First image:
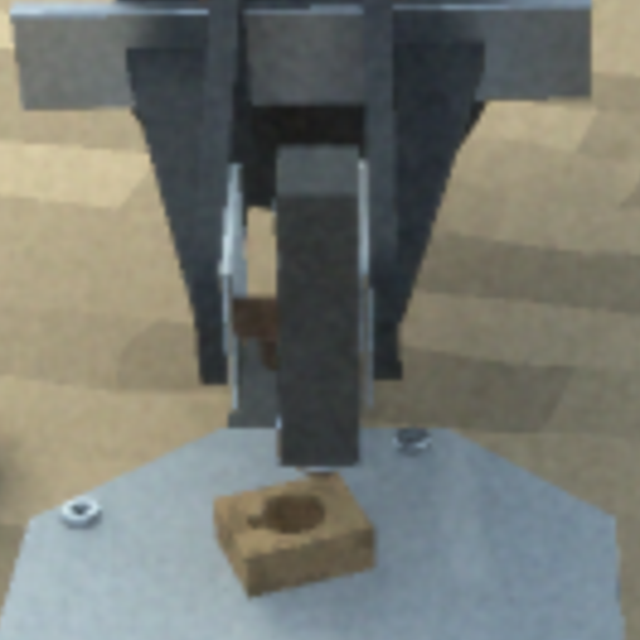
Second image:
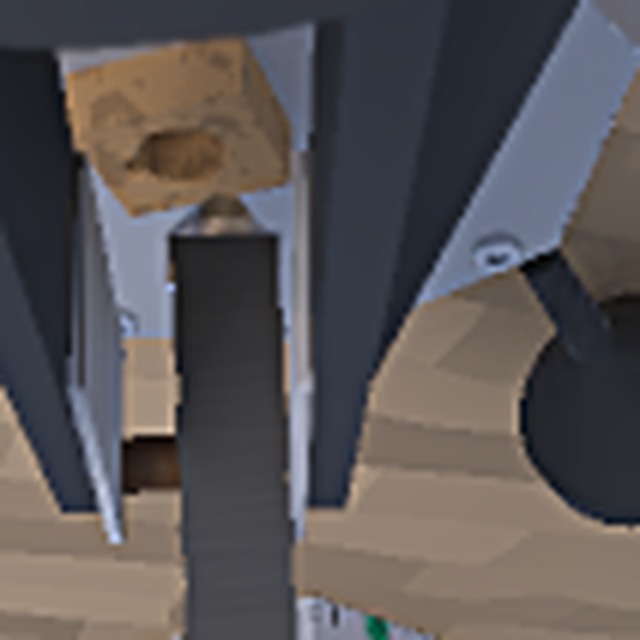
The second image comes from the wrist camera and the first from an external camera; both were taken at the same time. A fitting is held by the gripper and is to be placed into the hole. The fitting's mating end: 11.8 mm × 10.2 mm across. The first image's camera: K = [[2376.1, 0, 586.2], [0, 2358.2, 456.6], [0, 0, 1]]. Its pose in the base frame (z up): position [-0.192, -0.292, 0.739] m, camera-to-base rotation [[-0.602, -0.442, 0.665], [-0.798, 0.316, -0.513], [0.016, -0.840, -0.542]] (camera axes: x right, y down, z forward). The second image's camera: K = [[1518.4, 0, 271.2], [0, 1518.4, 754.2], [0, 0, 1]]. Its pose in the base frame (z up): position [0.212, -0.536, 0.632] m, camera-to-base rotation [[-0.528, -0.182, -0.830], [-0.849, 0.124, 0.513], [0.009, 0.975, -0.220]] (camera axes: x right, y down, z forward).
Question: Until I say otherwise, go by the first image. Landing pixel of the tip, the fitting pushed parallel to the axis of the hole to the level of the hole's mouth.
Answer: (322, 506)
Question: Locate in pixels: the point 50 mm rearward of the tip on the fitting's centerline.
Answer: (318, 207)
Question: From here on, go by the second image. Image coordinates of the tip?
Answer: (222, 203)
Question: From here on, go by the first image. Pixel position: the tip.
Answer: (320, 471)
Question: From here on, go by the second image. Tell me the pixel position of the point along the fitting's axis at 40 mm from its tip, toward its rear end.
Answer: (238, 545)
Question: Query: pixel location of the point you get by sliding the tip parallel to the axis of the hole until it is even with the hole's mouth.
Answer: (222, 150)
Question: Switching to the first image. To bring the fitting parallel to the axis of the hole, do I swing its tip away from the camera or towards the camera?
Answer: towards
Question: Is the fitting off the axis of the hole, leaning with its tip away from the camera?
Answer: yes
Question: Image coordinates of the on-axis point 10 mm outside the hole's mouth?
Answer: (289, 460)
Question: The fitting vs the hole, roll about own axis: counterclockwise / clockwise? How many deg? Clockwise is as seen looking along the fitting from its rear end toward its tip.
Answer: clockwise, 19°
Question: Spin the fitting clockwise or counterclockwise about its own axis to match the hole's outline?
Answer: counterclockwise
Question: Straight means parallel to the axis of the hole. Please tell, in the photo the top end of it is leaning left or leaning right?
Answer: right
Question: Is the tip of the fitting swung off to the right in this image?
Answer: No.
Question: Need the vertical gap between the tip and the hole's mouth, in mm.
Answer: 7 mm
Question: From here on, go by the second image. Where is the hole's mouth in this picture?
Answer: (182, 159)
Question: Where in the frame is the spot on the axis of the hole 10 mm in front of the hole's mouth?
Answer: (182, 237)
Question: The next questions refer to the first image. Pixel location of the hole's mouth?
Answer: (292, 513)
